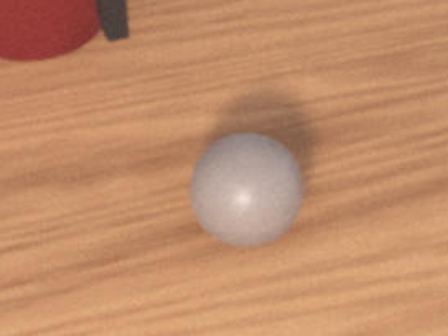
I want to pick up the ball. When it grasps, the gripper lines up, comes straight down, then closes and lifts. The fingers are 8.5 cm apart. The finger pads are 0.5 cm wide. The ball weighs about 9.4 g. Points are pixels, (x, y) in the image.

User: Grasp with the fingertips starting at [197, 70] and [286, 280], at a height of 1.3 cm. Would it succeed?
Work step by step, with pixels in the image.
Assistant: Way in: clear.
The fingers overlap it by 1.8 cm from their tips.
Width at the pads: 3.0 cm
Once gripped, the pads press on it head-on.
Weight: about 9.4 g
Center of mass: [246, 190], 0.1 cm horizontally from the middle of where it's gripped
The pads can hold that.
Answer: Yes
